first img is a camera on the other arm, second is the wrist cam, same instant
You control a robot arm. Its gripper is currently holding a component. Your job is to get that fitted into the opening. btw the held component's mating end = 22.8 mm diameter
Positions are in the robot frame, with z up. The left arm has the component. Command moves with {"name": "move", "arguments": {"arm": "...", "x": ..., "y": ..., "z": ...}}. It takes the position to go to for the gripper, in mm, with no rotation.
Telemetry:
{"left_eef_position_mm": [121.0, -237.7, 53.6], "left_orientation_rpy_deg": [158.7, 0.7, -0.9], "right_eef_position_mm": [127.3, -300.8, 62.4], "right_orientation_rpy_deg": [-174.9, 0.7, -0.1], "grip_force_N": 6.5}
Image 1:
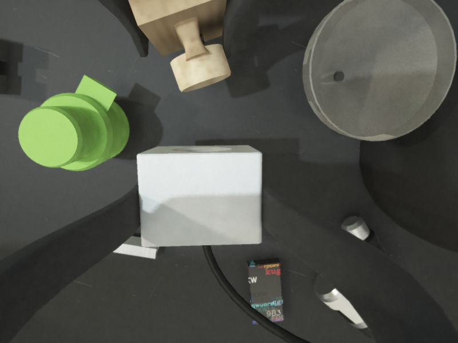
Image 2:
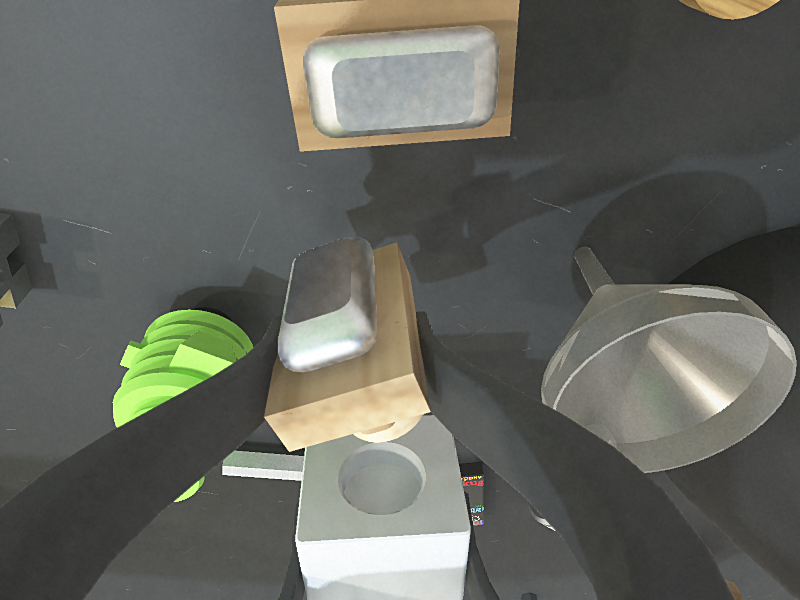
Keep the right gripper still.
{"name": "move", "arguments": {"arm": "right", "x": 127.3, "y": -300.8, "z": 62.4}}
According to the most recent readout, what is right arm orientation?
[-174.9, 0.7, -0.1]
